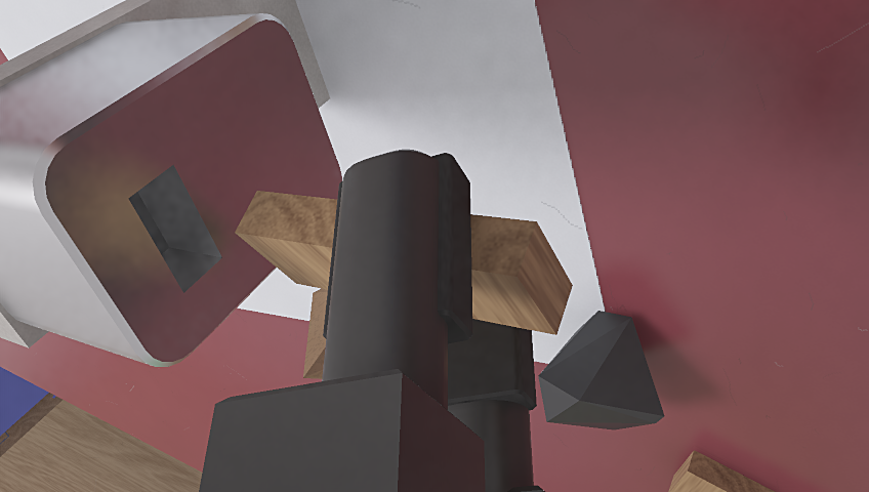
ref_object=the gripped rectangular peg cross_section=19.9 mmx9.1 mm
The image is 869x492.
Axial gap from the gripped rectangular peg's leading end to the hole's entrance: 11.9 mm
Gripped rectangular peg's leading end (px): (277, 239)
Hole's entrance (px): (178, 230)
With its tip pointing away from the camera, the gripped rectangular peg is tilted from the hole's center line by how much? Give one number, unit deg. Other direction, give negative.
0
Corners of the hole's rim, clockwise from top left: (128, 198), (173, 164), (222, 257), (183, 293)
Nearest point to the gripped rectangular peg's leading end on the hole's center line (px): (223, 237)
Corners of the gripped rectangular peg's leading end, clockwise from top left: (257, 190), (314, 244), (296, 283), (234, 232)
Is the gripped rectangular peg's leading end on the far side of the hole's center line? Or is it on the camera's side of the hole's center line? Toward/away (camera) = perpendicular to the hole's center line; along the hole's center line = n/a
Far side
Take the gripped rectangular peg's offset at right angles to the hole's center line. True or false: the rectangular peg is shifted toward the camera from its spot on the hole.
False
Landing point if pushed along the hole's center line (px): (234, 232)
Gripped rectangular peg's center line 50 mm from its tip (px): (511, 275)
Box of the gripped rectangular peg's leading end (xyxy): [234, 190, 314, 283]
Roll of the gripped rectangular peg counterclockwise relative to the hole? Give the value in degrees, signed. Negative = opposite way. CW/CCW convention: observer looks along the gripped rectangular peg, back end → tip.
22
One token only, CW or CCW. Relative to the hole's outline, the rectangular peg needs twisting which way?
CW
